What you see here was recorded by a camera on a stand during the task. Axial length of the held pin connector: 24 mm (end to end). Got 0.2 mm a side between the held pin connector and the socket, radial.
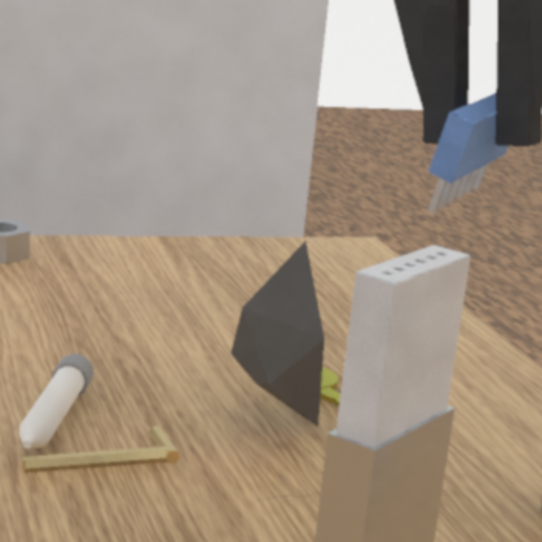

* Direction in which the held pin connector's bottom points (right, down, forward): [-0.26, 0.83, 0.49]
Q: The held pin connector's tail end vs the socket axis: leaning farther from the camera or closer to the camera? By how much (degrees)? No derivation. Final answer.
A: Closer, 8.3°
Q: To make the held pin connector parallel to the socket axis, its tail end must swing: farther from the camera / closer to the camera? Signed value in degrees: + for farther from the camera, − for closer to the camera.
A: 8.3
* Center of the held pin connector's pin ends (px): (454, 198)
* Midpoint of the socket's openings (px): (415, 262)
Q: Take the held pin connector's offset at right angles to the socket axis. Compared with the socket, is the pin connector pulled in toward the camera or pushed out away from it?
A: Pulled in
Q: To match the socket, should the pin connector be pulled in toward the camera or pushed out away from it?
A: Pushed out
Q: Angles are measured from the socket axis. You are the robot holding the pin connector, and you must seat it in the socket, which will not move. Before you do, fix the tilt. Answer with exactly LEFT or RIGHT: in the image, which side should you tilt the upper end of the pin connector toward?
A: LEFT
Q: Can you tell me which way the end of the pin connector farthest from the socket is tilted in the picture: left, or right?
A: Right
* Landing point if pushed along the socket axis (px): (443, 270)
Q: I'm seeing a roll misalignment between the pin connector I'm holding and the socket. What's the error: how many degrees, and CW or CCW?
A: 6.4° CCW
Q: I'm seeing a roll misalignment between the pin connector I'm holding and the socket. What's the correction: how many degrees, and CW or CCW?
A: 6.4° CW
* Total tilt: 14.1°
